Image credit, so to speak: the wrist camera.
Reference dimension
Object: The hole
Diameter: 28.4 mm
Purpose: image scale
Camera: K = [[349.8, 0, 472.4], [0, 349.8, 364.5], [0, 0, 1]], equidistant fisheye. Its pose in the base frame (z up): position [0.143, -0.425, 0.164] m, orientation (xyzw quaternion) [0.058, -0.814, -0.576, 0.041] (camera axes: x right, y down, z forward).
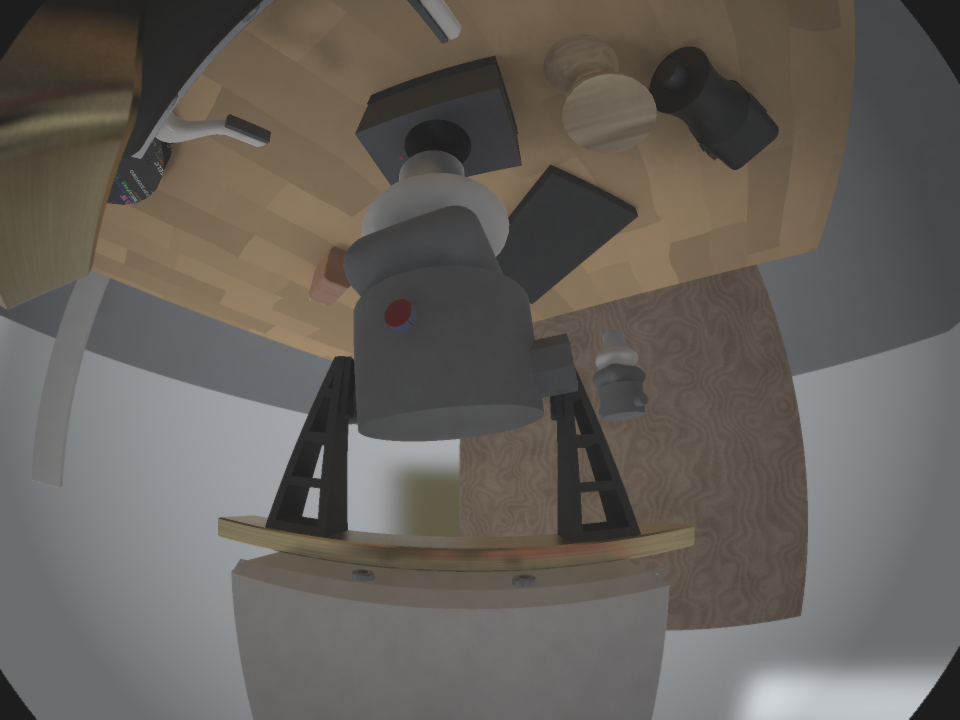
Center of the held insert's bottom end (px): [431, 174]
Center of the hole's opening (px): [437, 146]
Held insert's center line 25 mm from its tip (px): [434, 216]
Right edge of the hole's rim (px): [470, 150]
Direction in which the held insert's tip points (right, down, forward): [-0.11, -0.94, 0.33]
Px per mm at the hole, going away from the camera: 1.8
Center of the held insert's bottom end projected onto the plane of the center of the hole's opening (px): [434, 156]

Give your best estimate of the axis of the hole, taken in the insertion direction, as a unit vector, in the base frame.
[0.00, 0.00, -1.00]

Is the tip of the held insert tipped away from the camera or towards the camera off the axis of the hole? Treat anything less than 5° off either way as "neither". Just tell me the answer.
neither

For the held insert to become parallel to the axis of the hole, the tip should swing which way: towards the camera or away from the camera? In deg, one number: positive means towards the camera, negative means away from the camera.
1

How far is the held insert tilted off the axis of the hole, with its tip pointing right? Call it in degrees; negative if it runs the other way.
-6

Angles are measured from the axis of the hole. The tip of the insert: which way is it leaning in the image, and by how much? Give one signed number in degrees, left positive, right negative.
6°

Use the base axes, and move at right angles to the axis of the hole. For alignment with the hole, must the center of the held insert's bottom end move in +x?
No

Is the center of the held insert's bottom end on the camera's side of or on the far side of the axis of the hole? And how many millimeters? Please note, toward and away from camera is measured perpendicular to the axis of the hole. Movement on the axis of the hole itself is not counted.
5.4 mm to the far side

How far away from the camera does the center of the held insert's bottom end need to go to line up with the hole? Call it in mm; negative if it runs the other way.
-5.4

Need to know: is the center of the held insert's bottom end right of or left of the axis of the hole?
Left

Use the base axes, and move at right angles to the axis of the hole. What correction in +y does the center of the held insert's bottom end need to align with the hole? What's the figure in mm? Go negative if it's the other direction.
-5.4

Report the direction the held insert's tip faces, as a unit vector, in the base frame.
[0.11, 0.02, -0.99]

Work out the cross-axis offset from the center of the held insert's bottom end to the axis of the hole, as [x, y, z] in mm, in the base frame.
[-1.2, -5.4, 0.0]
